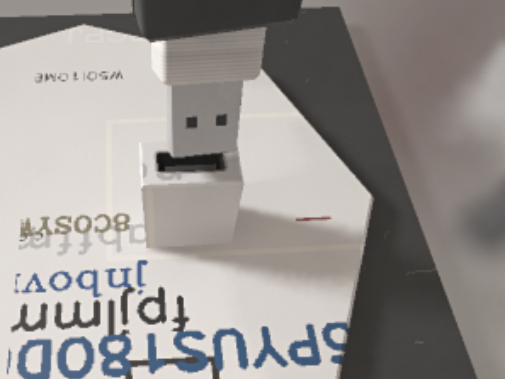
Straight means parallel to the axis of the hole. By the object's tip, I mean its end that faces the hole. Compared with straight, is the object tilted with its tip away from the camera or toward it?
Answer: It's tilted with its tip toward the camera.
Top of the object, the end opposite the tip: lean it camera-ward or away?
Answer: Camera-ward
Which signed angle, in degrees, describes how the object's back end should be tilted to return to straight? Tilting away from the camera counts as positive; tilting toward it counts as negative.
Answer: -21.0°
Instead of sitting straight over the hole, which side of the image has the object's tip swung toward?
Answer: Right
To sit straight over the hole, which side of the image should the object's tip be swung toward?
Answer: Left
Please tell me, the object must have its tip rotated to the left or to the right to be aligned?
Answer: To the left.
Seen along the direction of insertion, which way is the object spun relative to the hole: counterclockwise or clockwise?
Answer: It's spun counterclockwise.
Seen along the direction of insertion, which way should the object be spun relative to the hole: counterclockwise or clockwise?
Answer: It should be spun clockwise.
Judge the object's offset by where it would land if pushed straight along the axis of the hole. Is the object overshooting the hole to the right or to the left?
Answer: right
